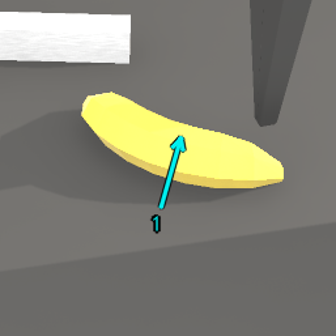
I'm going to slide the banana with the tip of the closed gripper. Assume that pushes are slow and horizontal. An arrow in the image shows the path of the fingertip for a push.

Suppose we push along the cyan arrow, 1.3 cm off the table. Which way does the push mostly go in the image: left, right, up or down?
up

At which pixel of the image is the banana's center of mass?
(166, 143)

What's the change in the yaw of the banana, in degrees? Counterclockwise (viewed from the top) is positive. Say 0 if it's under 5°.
21
